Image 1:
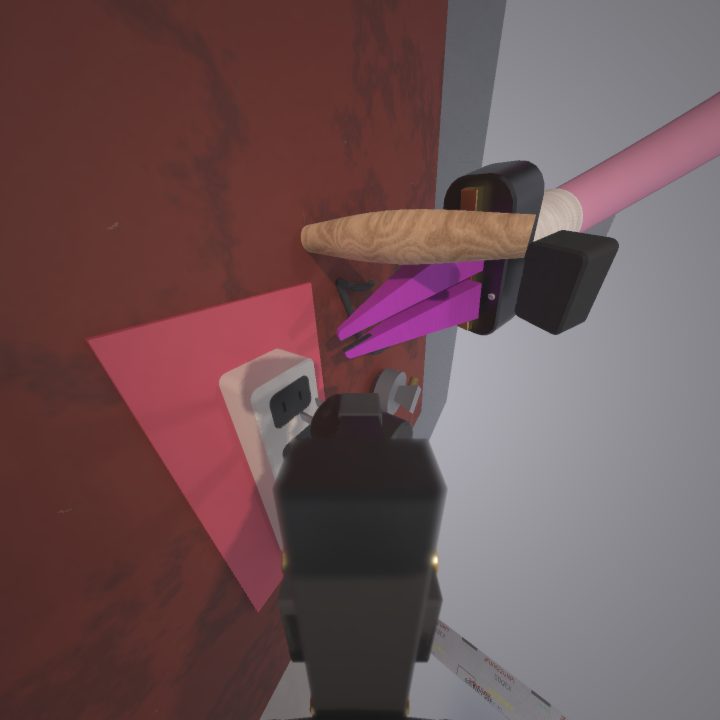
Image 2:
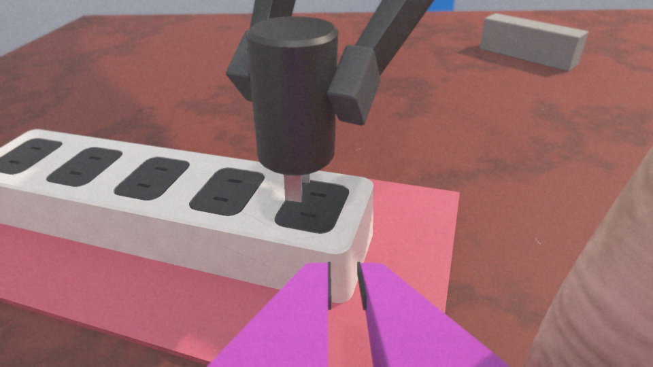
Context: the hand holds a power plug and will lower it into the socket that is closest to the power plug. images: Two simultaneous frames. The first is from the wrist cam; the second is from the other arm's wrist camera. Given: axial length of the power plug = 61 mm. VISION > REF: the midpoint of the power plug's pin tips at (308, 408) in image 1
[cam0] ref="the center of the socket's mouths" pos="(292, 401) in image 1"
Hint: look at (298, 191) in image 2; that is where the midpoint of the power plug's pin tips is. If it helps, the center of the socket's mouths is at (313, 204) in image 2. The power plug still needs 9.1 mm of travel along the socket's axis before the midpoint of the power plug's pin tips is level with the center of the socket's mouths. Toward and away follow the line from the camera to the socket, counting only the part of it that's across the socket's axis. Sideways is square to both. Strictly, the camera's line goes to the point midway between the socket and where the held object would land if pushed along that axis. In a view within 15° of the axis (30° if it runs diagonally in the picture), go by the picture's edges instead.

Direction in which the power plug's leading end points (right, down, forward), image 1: [-0.80, -0.22, 0.56]
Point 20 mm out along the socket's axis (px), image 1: (317, 412)
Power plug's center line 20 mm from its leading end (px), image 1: (333, 420)

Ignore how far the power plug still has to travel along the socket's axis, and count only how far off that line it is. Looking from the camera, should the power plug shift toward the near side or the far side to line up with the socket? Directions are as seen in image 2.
Far side

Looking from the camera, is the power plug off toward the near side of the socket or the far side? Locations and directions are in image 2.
Near side

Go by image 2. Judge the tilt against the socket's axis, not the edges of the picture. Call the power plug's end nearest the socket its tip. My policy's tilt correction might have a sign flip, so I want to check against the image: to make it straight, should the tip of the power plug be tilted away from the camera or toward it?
The tip should be tilted away from the camera.
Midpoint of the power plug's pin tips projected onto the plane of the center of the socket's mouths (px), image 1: (298, 403)

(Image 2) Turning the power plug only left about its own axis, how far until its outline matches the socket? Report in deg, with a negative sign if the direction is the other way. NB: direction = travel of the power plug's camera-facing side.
6.6

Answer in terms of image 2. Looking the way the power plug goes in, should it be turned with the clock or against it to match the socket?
With it

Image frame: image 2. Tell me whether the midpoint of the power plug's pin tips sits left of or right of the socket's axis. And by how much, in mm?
Left, 5 mm

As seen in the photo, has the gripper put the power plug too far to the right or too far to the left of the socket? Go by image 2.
It has put it too far to the left.

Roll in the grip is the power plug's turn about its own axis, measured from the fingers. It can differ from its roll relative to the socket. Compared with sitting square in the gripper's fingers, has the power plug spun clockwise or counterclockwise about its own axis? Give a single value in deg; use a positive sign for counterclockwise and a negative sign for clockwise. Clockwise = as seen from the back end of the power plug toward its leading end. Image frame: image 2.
13.3
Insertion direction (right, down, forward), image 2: [0.06, 0.79, 0.61]

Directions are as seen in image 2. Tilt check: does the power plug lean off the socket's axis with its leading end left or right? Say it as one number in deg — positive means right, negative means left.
-4.4

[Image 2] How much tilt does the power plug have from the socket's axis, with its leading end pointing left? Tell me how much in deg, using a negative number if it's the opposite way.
4.4
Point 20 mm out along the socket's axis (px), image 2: (308, 164)
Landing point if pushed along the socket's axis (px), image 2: (300, 208)
